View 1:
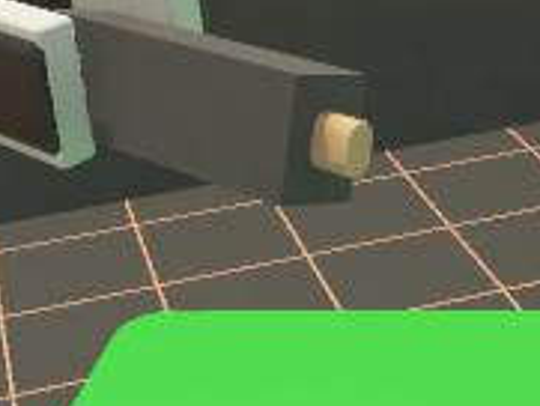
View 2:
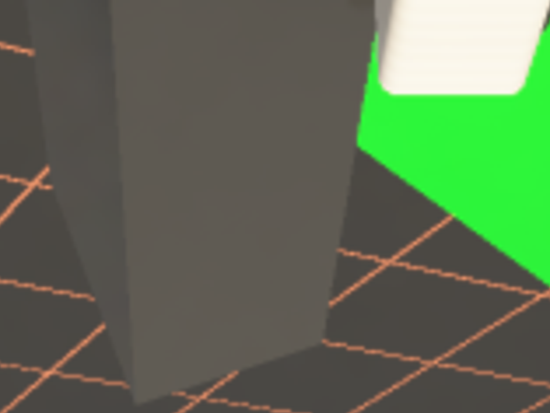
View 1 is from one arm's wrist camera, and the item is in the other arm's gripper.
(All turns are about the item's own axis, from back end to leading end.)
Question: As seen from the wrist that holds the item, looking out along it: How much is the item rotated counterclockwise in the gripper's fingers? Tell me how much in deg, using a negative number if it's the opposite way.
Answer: 20
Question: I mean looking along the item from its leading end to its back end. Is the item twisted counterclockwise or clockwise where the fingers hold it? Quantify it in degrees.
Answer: Clockwise, 20°
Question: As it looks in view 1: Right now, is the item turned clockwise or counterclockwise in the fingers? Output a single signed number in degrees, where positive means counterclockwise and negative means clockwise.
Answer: -20
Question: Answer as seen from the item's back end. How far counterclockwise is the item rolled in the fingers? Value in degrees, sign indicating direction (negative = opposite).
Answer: 20
